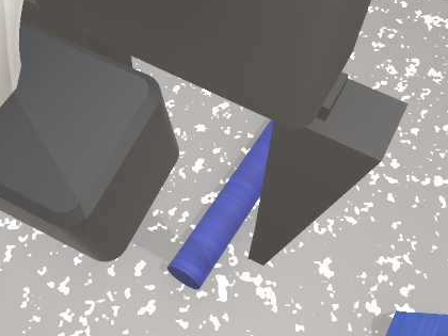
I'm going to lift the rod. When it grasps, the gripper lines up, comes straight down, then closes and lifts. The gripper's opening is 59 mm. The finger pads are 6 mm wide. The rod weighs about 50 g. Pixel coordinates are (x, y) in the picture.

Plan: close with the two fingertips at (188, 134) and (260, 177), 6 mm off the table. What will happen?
A finger hits the rod on the way in.
